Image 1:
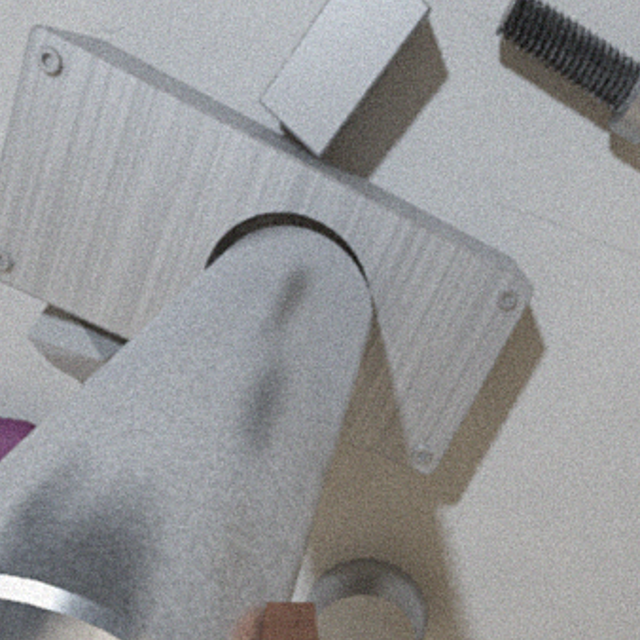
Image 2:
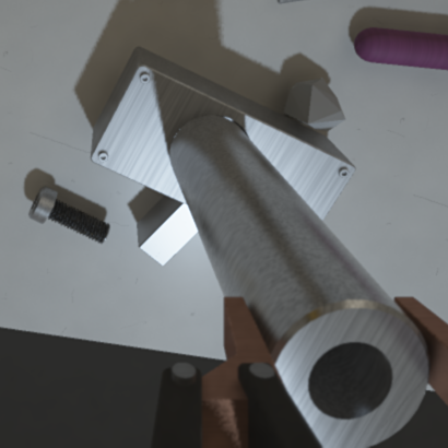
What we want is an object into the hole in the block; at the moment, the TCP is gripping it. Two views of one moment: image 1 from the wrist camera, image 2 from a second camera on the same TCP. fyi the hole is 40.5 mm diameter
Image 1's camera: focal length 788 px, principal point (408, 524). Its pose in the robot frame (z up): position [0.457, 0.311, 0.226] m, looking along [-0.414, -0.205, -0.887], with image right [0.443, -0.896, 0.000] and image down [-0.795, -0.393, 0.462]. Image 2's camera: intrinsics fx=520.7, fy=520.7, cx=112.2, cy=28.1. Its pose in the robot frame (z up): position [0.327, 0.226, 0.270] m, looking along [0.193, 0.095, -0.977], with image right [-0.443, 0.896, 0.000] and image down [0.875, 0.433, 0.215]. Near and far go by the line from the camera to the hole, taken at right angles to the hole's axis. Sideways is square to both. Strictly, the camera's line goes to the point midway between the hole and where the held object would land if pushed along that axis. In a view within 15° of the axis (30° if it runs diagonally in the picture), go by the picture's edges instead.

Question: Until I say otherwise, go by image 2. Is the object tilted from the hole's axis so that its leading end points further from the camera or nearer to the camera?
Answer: Further

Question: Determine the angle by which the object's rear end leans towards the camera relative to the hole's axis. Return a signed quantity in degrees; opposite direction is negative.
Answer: 3

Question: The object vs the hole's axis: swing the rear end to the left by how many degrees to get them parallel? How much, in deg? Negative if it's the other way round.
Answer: 4

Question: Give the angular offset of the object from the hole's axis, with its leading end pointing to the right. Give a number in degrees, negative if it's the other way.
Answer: -4

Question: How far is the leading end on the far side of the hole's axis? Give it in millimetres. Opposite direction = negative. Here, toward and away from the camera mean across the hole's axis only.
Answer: -1.9
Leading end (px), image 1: (290, 311)
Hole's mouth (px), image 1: (286, 302)
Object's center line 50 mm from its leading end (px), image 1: (241, 393)
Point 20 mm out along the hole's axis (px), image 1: (273, 322)
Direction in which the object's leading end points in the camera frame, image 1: [0.05, -0.52, 0.85]
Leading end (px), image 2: (209, 153)
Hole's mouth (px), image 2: (210, 153)
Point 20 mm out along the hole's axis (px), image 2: (219, 173)
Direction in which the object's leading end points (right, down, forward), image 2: [-0.05, -0.14, 0.99]
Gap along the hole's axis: 3.1 mm
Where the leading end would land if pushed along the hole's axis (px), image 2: (208, 151)
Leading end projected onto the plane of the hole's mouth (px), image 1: (292, 308)
